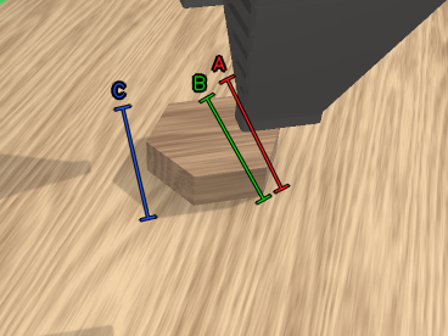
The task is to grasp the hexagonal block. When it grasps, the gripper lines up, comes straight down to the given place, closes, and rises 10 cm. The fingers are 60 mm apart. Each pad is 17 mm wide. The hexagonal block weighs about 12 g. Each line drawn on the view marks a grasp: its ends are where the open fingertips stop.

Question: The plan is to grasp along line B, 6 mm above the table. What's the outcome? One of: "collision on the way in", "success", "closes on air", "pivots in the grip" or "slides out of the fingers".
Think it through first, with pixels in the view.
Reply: Open fingertips: [206, 98] and [263, 199]
Way in: clear.
The fingers overlap it by 7 mm from their tips.
Width at the pads: 42 mm
Once gripped, the pads press on it head-on.
Weight: about 12 g
Center of mass: [213, 147], 7 mm horizontally from the middle of where it's gripped
The pads can hold that.
Answer: success
